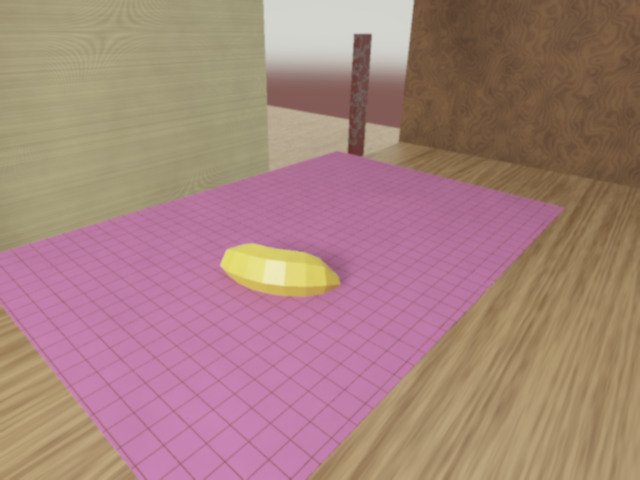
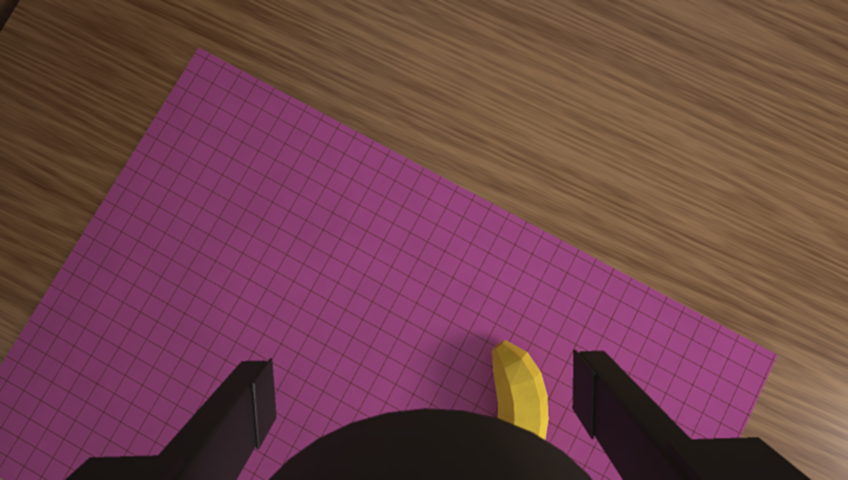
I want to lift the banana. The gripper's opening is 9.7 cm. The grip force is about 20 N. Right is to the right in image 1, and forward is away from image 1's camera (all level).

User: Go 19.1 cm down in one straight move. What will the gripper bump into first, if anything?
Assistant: Nothing
